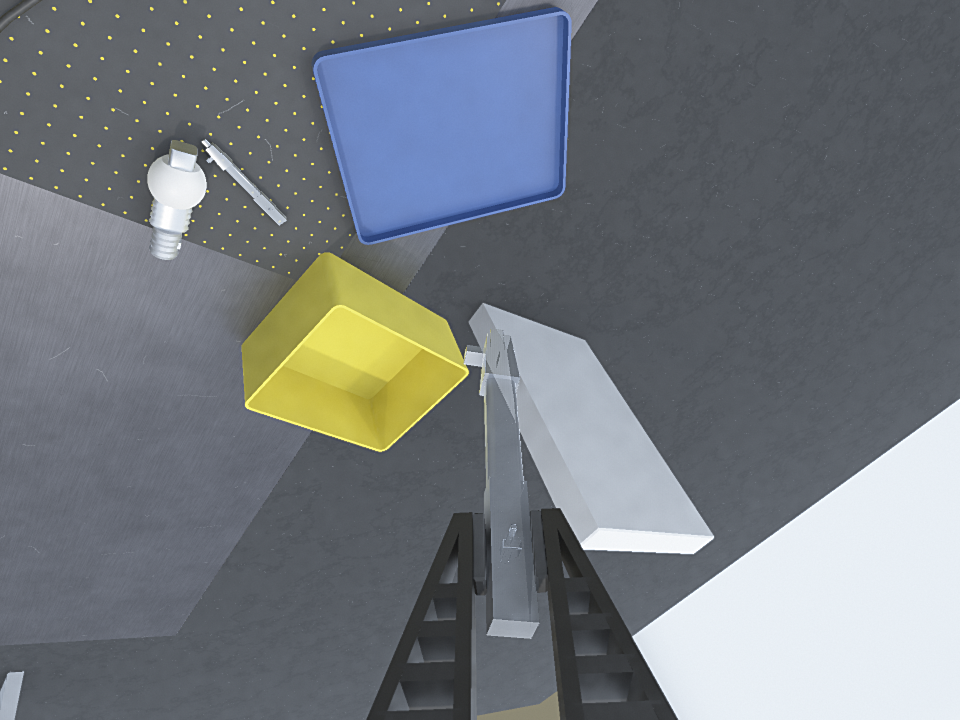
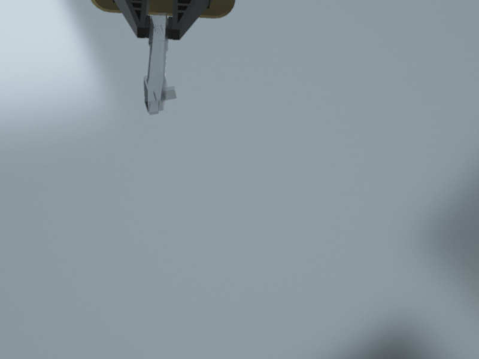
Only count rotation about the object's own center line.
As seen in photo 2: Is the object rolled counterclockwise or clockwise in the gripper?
counterclockwise
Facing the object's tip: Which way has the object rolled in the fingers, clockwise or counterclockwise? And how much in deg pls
counterclockwise, 14°
